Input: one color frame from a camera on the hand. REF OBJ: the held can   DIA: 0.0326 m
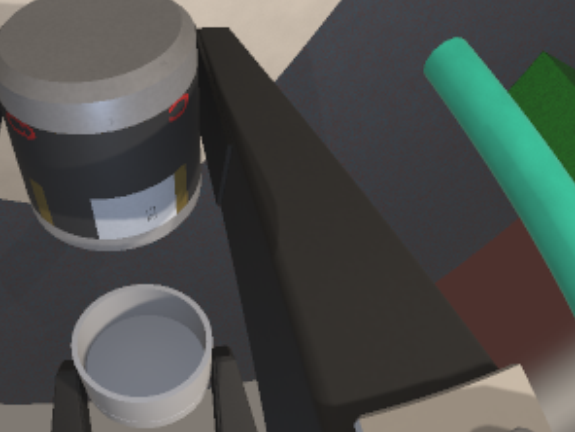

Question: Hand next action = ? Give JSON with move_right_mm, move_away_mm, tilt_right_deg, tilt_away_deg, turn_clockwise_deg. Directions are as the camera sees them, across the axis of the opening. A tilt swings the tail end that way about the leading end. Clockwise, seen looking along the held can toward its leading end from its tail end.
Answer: {"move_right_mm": -0.2, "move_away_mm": -1.3, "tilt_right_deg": 0, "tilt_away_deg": 0, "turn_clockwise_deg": 0}
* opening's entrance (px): (141, 340)
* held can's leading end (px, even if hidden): (116, 189)
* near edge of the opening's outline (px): (151, 396)
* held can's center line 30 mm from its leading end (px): (94, 64)
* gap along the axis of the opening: 64.8 mm
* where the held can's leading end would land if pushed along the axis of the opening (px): (141, 336)
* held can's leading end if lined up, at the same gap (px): (116, 194)
